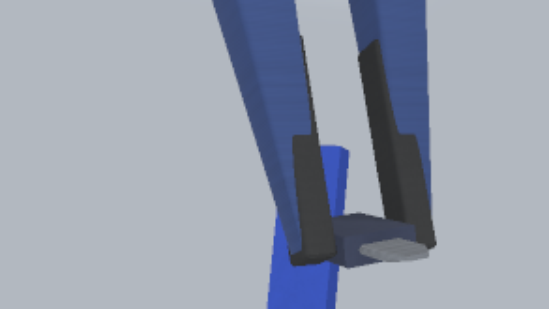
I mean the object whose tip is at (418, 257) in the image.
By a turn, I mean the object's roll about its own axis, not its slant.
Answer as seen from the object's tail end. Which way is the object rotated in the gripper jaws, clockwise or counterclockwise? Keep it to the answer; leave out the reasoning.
Clockwise
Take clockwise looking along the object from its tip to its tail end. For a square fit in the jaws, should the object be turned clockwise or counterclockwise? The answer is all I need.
Clockwise
